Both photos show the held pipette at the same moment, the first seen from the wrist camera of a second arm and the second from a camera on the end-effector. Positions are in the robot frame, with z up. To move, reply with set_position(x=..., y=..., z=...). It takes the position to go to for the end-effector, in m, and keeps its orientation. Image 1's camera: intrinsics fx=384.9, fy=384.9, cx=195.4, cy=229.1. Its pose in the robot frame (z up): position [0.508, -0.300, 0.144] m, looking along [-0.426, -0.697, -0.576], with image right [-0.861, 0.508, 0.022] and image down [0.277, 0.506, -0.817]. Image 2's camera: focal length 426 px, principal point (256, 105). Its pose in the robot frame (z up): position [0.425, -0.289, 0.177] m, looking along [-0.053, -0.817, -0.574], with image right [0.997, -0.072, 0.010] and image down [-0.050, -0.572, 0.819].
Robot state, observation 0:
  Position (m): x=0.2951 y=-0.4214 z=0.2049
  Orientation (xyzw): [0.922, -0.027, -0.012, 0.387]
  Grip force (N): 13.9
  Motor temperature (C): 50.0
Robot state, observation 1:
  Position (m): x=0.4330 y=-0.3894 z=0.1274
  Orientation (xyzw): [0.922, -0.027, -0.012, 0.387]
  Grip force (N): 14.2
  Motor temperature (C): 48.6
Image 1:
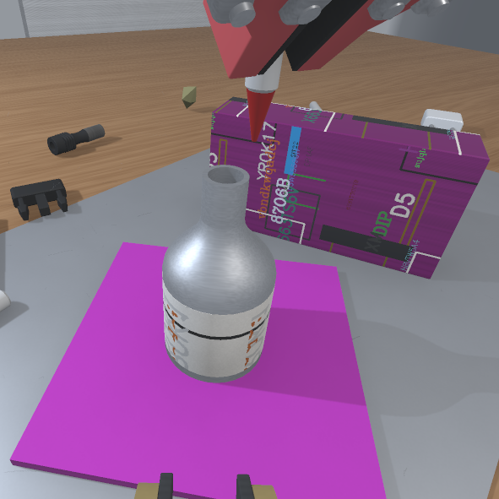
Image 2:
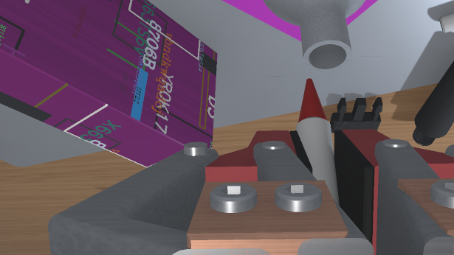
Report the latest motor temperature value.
48.6 C
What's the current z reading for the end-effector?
0.1274
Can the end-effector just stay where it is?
set_position(x=0.4330, y=-0.3894, z=0.1274)
